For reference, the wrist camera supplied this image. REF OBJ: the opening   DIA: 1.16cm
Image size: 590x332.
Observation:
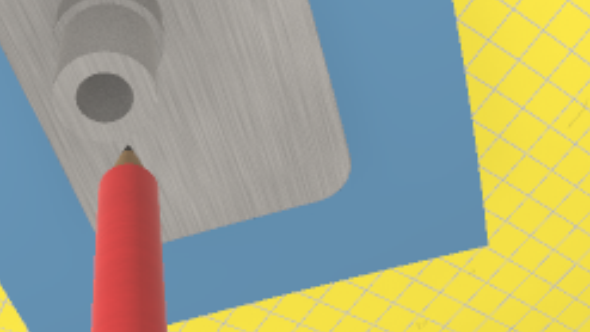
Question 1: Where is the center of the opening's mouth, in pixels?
(104, 98)

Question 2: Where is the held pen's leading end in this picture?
(128, 147)

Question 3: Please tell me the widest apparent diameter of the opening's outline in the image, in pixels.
58

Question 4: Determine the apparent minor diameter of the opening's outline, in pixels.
50

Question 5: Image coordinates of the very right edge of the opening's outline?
(133, 98)

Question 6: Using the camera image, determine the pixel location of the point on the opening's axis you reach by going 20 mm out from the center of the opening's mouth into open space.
(101, 149)

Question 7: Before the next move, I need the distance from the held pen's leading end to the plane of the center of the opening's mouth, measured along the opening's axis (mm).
9

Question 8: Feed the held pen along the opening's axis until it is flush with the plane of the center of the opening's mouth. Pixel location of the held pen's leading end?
(128, 124)

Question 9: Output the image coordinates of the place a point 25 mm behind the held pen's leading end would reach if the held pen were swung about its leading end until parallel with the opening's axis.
(127, 221)

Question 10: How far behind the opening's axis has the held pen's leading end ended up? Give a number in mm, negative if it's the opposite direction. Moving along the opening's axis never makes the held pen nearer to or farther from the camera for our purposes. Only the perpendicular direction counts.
6

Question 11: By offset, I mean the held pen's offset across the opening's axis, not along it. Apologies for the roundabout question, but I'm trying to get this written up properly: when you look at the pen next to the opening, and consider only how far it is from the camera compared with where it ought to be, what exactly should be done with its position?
Move it closer to the camera

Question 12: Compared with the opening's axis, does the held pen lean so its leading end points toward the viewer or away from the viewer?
away

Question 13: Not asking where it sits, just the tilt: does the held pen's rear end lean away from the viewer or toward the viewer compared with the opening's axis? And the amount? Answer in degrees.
6° toward

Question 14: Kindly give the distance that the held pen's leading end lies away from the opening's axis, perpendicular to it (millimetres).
8
